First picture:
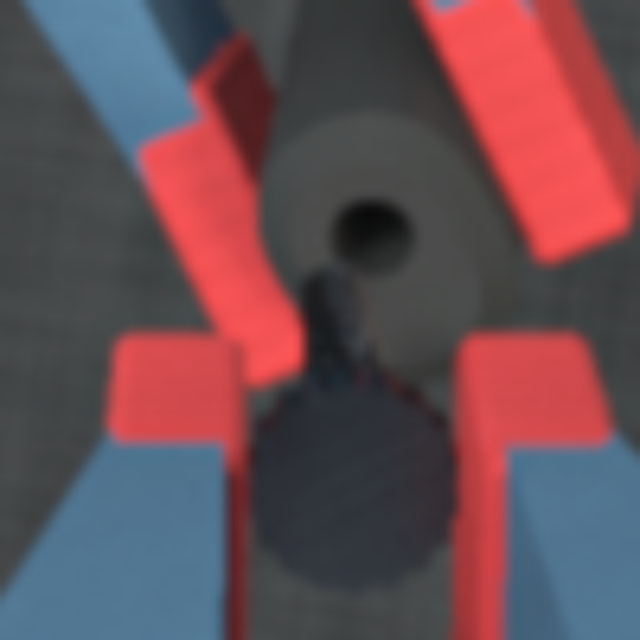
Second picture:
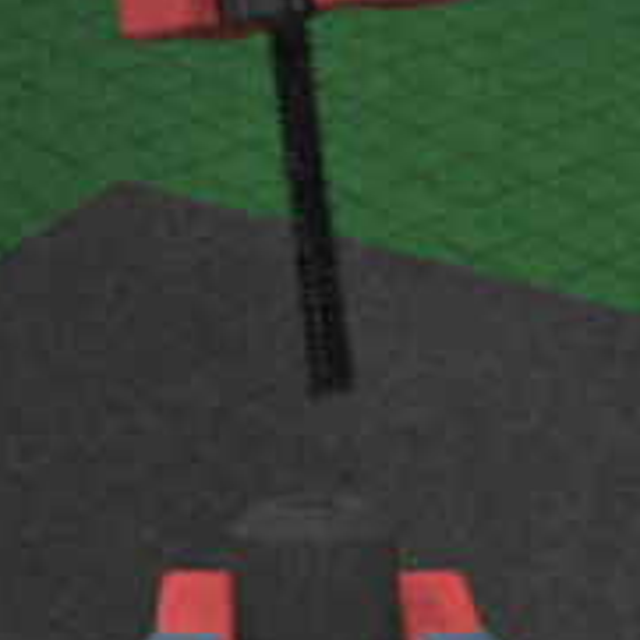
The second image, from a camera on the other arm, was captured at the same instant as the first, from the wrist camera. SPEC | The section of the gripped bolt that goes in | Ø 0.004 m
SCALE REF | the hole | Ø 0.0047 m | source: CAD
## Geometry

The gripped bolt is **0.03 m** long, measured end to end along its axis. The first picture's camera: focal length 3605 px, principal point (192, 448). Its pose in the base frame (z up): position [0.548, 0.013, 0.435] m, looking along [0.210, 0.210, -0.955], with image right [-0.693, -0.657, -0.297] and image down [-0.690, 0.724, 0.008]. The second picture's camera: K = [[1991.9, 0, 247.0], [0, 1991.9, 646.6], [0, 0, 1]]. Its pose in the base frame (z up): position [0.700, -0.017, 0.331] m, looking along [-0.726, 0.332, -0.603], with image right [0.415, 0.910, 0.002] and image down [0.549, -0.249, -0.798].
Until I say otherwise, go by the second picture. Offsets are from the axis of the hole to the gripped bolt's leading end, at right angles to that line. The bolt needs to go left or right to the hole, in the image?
Left
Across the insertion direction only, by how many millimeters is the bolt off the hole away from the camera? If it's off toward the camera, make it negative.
-0.6 mm
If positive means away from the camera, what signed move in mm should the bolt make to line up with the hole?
+0.6 mm
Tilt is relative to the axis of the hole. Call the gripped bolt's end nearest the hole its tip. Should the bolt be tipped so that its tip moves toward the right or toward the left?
Its tip should move toward the left.
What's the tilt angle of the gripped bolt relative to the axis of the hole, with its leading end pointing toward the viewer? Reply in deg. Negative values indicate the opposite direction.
-4.3
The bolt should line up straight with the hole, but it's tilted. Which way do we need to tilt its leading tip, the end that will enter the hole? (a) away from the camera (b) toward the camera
b
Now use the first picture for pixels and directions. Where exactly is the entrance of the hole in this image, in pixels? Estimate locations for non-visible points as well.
(372, 238)
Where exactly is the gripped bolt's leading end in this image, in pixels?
(335, 297)
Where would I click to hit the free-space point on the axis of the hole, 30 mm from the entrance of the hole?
(340, 486)
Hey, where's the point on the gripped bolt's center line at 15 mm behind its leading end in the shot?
(344, 387)
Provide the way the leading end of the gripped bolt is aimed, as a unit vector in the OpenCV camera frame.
[0.01, -0.32, 0.95]
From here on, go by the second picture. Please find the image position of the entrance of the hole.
(315, 503)
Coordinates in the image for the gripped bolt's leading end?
(333, 393)
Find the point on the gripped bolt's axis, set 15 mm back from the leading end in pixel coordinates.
(307, 185)
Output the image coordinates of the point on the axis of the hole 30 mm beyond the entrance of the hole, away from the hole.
(314, 87)
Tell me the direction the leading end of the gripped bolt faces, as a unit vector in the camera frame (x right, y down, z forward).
[0.13, 0.96, 0.24]
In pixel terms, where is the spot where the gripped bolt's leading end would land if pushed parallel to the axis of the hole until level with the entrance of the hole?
(332, 504)
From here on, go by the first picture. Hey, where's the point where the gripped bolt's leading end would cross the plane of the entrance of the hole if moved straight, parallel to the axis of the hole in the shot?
(344, 236)
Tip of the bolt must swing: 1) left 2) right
2
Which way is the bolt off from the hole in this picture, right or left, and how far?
Left, 1.5 mm
